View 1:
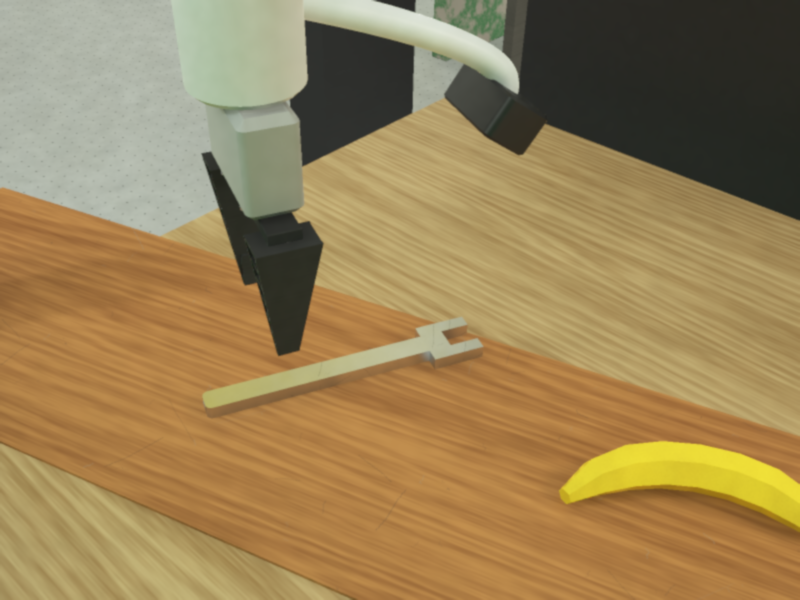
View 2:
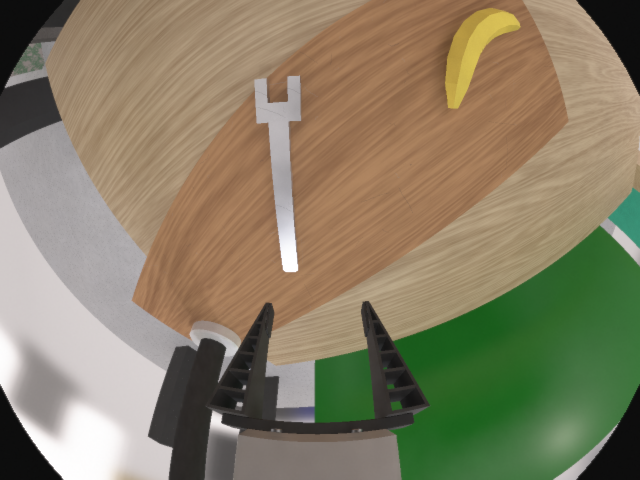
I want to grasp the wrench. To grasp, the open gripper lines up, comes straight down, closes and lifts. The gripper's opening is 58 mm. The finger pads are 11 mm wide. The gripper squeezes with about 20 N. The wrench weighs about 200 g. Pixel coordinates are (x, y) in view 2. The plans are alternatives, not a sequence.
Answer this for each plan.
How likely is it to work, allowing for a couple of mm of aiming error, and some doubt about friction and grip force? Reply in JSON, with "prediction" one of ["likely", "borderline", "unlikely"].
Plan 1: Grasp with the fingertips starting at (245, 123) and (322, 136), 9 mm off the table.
{"prediction": "borderline"}
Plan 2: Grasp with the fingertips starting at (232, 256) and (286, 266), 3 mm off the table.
{"prediction": "unlikely"}
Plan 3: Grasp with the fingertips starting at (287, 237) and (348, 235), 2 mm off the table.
{"prediction": "unlikely"}
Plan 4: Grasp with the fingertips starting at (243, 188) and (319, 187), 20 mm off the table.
{"prediction": "unlikely"}
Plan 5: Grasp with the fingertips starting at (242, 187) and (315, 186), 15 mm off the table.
{"prediction": "unlikely"}
